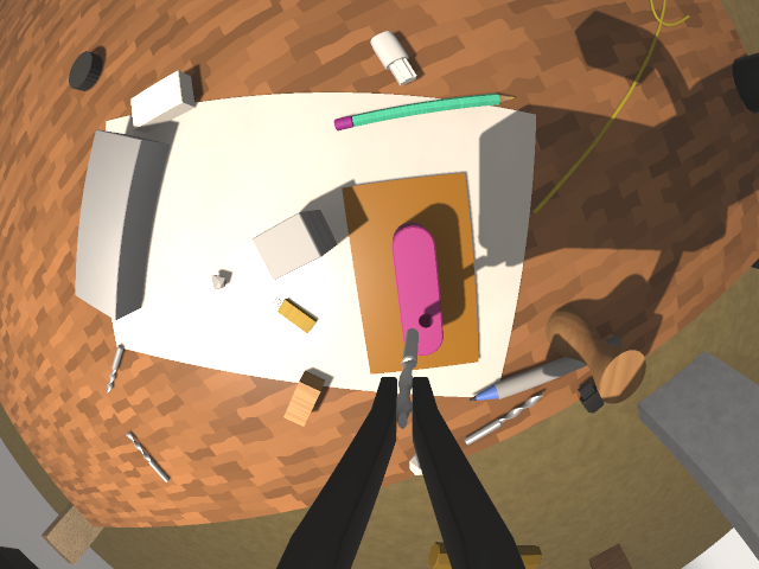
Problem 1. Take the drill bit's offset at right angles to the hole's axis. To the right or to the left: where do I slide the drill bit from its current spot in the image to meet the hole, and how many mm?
To the right, 8.7 mm
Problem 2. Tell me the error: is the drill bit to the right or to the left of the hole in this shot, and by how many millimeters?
To the left, 8.7 millimeters
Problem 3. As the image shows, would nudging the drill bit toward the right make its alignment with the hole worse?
No
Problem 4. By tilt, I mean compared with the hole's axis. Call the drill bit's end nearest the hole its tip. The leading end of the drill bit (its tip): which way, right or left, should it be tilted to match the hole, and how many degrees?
Left, 4°
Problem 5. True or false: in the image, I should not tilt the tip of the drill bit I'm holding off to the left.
False
